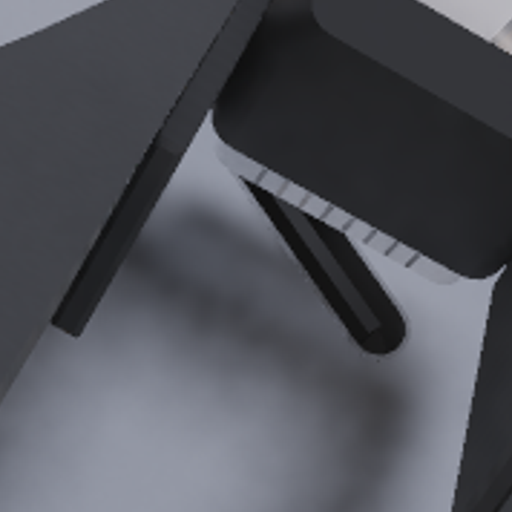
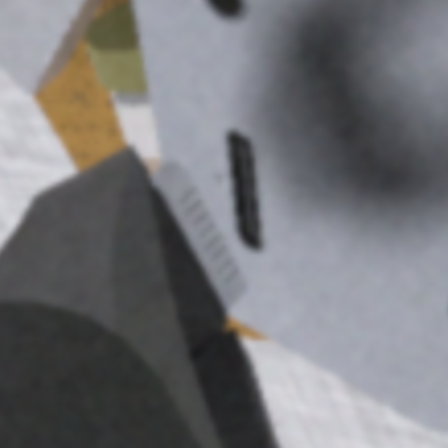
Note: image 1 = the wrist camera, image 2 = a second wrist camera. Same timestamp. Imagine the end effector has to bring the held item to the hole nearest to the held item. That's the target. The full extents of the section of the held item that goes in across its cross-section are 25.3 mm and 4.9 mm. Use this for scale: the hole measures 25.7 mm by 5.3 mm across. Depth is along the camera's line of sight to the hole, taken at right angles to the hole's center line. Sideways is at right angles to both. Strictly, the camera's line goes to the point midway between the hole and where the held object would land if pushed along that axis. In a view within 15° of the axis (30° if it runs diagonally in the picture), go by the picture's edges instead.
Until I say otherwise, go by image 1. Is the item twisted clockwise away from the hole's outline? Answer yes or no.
No
